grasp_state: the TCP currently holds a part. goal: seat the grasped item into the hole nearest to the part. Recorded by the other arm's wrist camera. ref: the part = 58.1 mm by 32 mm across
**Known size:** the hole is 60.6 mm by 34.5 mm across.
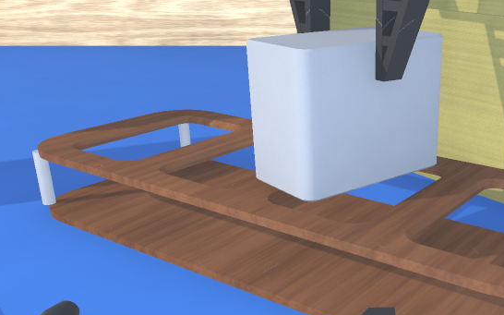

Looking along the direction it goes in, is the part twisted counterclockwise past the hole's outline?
No.
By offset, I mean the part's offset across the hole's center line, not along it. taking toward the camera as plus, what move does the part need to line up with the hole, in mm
+2 mm
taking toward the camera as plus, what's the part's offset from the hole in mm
-2 mm
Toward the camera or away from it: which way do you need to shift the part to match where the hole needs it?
Toward
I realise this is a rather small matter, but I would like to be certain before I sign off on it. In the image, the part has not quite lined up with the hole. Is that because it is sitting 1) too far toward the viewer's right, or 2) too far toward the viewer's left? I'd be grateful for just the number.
2
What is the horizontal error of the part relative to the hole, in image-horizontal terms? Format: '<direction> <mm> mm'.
left 5 mm
